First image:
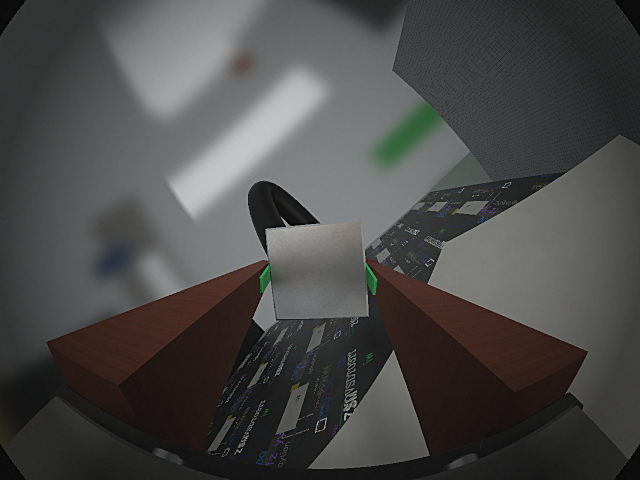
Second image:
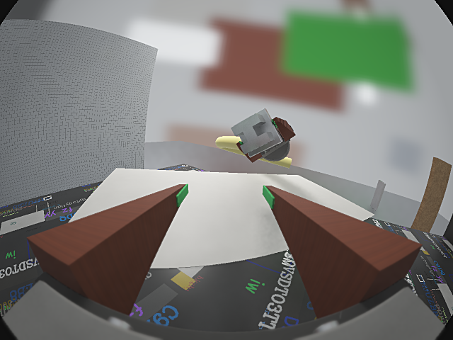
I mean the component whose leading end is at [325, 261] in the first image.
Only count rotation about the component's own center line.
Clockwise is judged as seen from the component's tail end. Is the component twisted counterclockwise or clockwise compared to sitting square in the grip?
counterclockwise

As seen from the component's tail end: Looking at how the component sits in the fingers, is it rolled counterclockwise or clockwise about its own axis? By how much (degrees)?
counterclockwise, 6.3 deg

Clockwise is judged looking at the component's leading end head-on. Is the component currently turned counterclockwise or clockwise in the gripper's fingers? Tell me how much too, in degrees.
clockwise, 6.3 deg

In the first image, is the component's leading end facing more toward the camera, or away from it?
away

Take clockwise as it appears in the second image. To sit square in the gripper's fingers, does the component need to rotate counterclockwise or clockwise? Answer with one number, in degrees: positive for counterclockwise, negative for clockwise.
6.3
